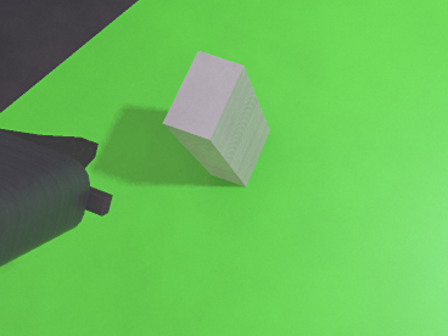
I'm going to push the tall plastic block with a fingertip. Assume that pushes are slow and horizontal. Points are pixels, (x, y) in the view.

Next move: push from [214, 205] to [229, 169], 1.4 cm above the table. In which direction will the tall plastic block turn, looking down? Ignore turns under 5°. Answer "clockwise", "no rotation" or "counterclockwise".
no rotation
